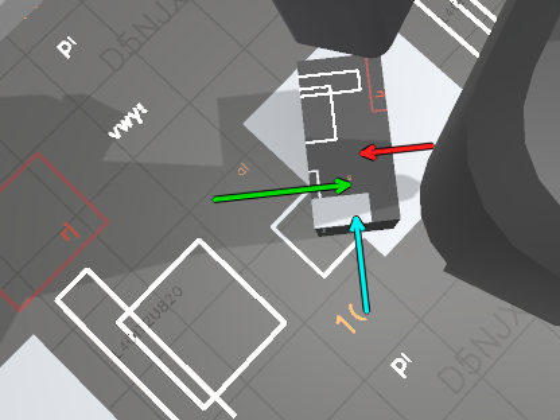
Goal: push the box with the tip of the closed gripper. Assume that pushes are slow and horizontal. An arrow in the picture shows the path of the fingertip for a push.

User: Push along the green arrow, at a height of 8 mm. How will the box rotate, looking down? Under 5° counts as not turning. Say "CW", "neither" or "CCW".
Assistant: CCW
